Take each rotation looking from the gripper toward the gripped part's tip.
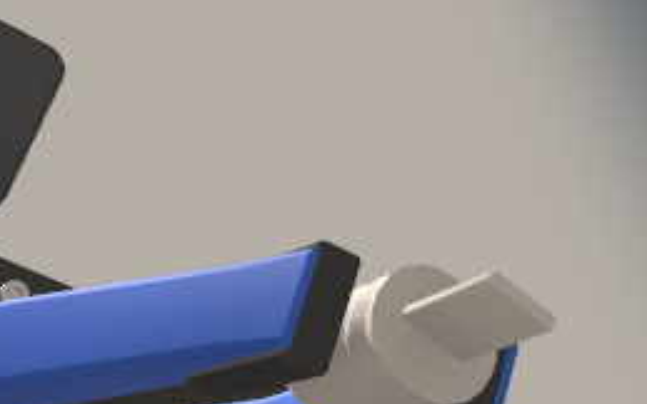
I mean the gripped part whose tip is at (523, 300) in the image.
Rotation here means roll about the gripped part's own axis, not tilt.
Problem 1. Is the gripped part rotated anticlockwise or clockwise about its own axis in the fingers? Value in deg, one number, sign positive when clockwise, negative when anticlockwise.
-13
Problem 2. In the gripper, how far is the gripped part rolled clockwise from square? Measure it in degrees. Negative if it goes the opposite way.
-13
